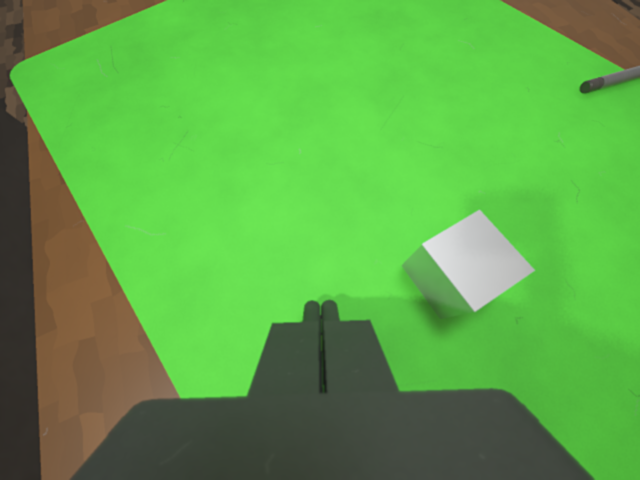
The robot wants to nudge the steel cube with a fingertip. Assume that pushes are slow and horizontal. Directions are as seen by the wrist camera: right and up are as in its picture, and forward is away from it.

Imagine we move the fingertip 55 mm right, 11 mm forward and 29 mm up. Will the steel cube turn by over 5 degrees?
Yes.
